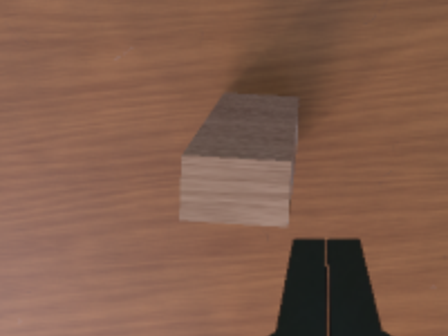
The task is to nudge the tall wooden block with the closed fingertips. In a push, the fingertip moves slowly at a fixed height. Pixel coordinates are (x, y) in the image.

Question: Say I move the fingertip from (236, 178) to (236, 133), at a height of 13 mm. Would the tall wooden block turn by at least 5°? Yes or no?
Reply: Yes
